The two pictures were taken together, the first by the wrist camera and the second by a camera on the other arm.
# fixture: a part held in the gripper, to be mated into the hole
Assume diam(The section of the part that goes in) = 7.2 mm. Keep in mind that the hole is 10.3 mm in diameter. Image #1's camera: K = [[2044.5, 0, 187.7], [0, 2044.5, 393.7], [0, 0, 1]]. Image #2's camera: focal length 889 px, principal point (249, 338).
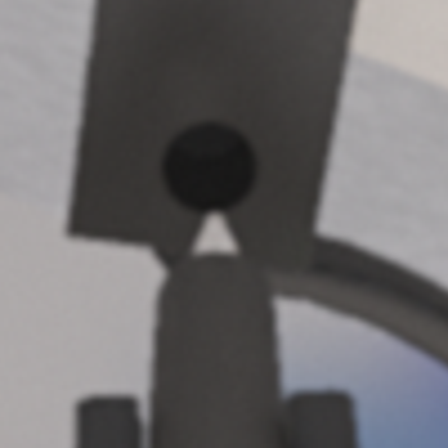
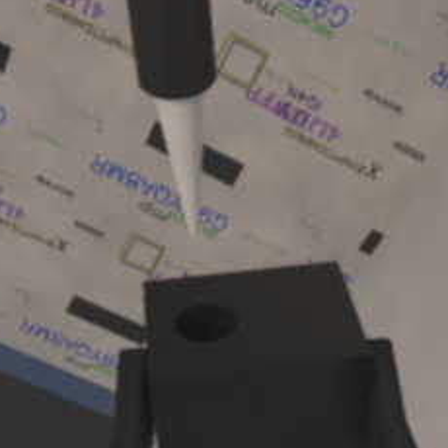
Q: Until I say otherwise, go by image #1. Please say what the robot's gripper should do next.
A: It's lined up and straight, so push it straight in.
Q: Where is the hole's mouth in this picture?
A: (209, 168)
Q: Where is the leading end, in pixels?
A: (215, 222)
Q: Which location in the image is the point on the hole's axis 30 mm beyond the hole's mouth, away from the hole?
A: (218, 258)
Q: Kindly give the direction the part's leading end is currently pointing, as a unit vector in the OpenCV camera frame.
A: [0.01, -0.39, 0.92]
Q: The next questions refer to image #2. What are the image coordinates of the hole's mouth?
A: (205, 323)
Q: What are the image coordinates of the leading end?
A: (194, 232)
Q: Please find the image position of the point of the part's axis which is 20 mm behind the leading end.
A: (180, 106)
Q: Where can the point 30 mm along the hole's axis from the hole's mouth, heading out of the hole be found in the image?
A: (191, 155)
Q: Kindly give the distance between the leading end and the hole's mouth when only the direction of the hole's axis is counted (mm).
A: 17.3
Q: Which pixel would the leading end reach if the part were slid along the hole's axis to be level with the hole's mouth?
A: (202, 323)
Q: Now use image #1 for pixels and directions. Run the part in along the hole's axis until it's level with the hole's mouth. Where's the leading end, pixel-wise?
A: (209, 173)
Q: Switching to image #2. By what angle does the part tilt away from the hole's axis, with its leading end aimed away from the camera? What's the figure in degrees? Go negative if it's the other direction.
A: -1
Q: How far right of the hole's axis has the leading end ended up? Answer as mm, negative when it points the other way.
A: -0.5
